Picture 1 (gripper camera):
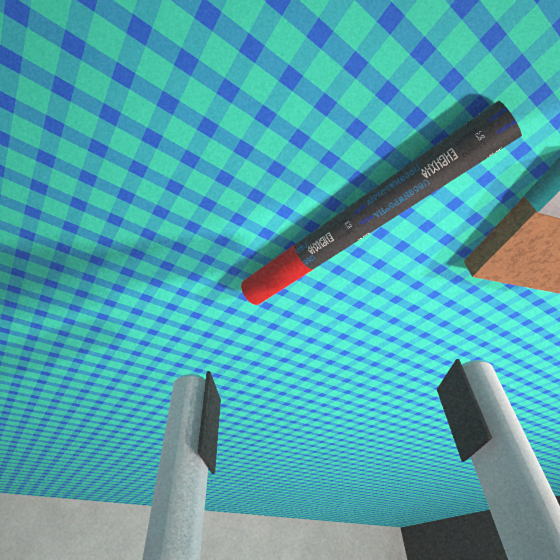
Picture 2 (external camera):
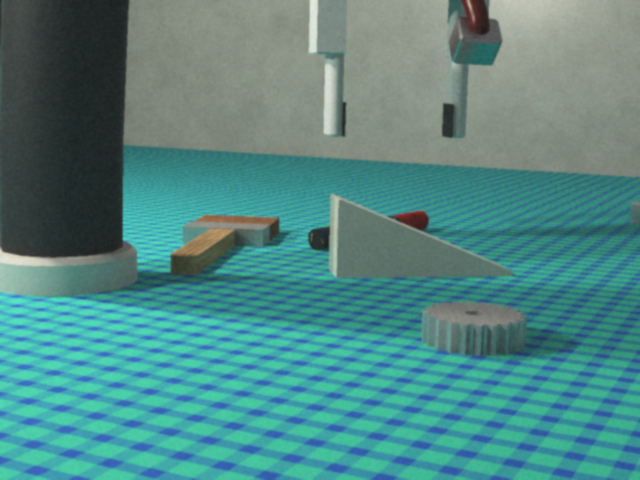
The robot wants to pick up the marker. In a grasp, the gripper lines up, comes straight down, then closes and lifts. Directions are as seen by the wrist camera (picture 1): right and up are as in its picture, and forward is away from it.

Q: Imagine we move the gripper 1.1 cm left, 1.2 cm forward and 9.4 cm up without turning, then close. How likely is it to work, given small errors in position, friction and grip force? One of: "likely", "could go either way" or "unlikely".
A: unlikely
